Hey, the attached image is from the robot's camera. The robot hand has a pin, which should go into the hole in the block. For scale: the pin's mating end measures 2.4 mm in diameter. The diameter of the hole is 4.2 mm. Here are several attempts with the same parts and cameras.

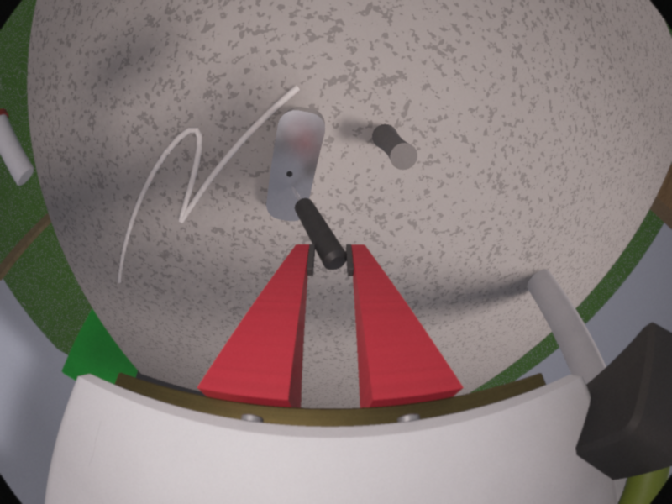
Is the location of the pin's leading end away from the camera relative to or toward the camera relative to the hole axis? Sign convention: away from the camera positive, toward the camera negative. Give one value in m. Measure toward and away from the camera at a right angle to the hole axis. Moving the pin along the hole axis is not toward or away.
0.0081

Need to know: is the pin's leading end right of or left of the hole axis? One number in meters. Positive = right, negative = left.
0.0038

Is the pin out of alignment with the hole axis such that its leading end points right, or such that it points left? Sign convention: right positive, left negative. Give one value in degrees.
-19
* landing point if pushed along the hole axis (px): (292, 186)

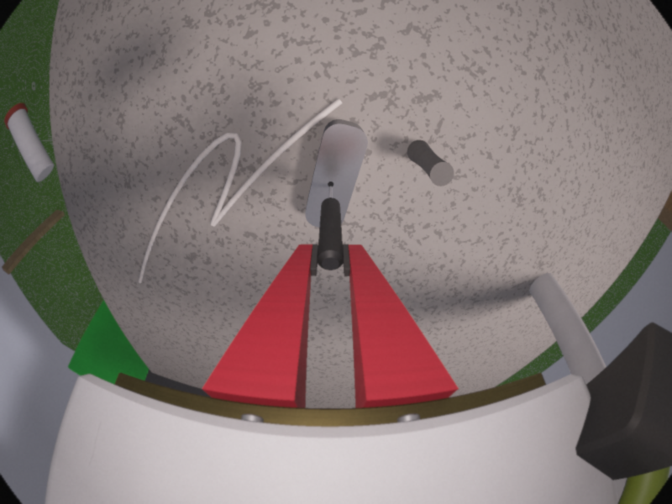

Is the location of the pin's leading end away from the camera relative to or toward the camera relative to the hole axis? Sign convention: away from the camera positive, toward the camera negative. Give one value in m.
0.0013

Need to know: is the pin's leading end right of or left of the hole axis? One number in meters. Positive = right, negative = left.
0.0001

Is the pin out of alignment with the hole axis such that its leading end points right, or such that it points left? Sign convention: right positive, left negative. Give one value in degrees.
0

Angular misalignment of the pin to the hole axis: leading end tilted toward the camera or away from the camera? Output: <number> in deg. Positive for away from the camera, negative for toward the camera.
0
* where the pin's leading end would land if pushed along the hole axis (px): (330, 186)

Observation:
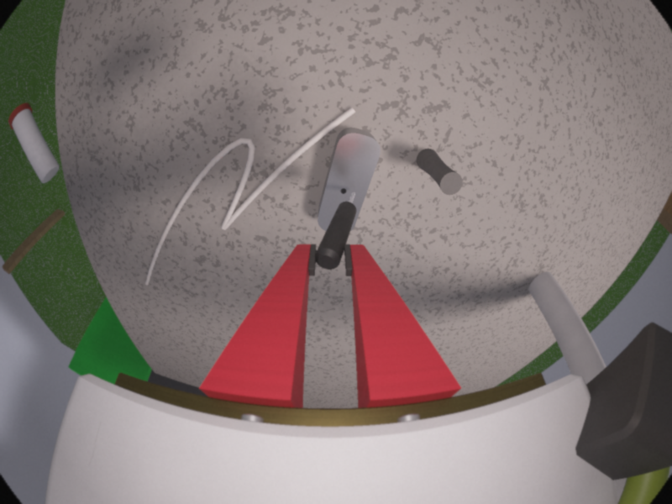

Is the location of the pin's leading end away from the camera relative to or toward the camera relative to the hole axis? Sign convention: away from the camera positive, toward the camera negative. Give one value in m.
-0.0001

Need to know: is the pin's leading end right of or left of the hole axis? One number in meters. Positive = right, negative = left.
0.0071

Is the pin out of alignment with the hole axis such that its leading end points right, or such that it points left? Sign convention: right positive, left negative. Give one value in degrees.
12

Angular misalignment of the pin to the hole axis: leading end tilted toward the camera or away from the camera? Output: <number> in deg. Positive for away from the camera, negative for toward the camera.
5
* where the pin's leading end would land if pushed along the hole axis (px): (353, 189)

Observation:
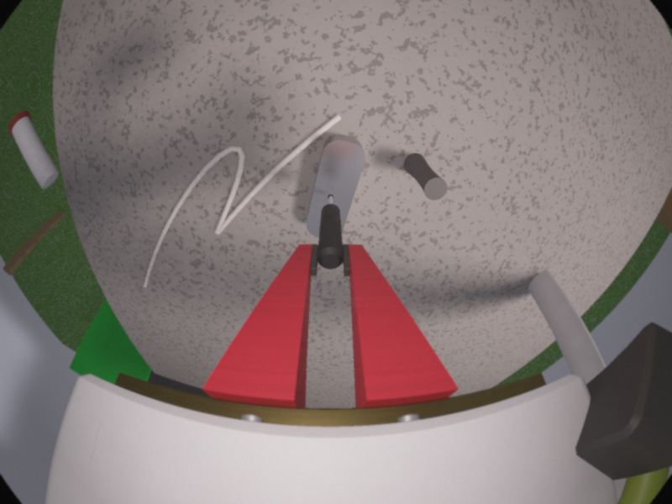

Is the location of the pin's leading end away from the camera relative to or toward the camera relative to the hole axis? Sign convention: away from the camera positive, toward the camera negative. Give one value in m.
-0.0028

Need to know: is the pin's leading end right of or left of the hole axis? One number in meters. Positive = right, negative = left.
0.0003

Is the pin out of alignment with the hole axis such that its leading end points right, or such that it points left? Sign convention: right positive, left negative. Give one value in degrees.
0

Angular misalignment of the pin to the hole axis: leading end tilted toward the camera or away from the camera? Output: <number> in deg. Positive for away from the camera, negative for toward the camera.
6
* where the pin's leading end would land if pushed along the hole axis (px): (330, 193)

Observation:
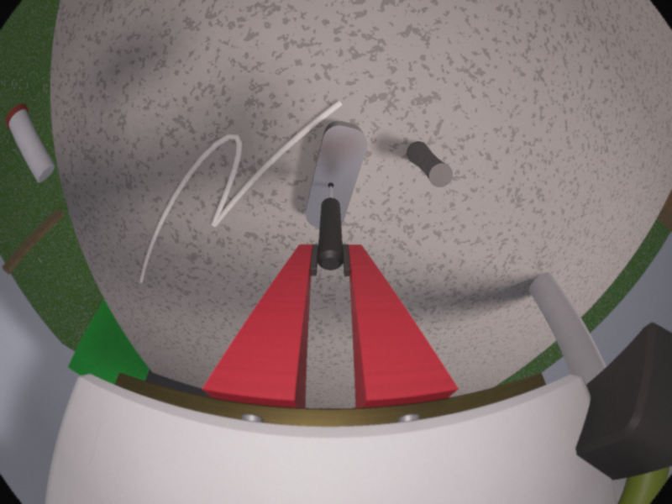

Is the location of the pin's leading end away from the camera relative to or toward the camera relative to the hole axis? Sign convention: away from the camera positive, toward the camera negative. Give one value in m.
0.0000

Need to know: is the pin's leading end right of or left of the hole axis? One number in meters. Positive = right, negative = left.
0.0000

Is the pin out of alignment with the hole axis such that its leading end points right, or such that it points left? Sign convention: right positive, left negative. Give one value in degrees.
0

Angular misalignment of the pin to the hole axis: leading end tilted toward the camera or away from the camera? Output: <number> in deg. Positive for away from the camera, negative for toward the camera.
0
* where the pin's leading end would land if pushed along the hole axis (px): (330, 185)

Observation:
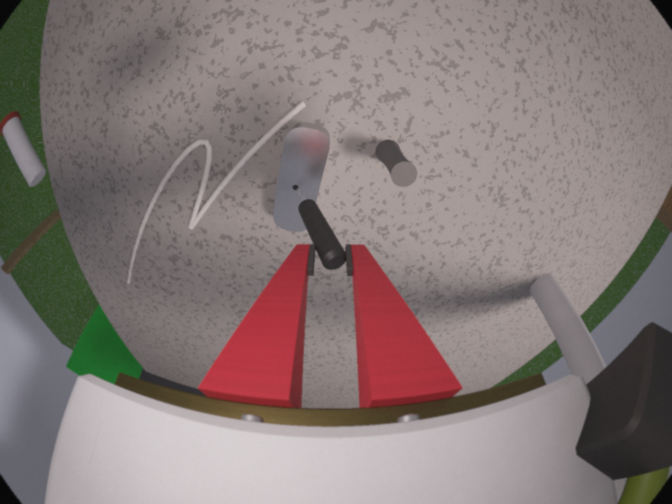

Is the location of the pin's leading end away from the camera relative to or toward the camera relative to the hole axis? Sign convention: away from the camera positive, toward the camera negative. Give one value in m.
-0.0008

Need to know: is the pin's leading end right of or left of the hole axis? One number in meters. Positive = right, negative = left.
0.0015

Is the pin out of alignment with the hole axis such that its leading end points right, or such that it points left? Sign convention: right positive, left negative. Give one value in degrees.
-17
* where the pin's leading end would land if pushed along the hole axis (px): (298, 187)

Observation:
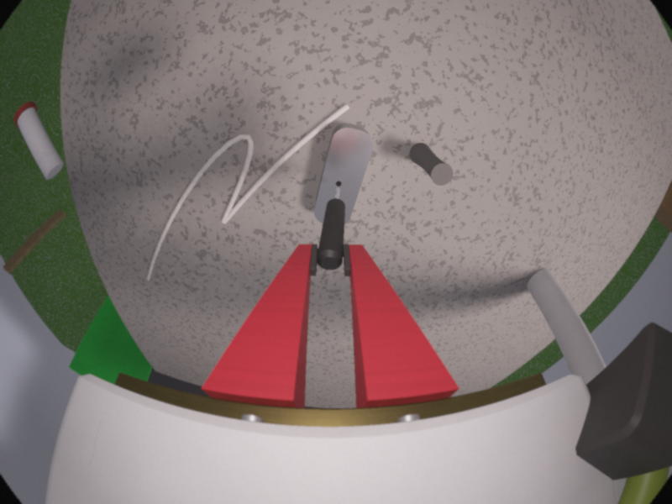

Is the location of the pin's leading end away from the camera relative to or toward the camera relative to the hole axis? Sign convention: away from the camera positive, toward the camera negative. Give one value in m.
-0.0021

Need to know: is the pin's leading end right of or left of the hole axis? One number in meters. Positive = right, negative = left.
-0.0005

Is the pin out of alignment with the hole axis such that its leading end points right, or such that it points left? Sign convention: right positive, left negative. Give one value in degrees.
4

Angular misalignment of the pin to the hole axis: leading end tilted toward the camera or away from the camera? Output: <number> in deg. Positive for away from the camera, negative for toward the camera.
1
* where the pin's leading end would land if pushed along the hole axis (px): (337, 181)

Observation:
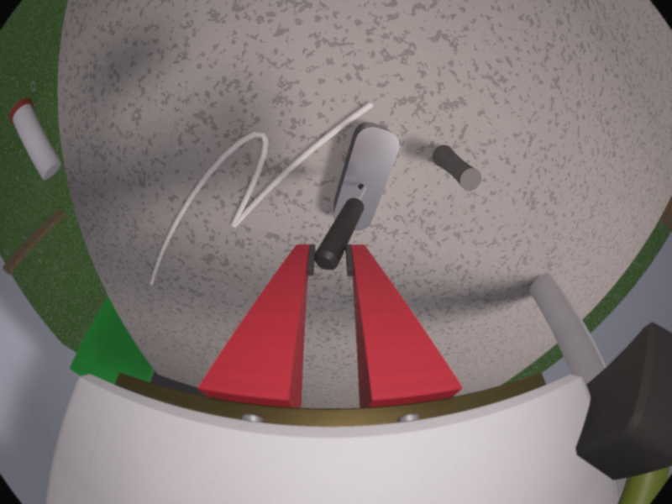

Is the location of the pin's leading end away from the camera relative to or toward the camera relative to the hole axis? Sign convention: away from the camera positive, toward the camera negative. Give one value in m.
-0.0009

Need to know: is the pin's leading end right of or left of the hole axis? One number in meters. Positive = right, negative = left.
0.0029

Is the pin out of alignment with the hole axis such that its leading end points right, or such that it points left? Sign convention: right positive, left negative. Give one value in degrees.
19
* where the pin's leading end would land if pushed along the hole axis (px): (364, 184)
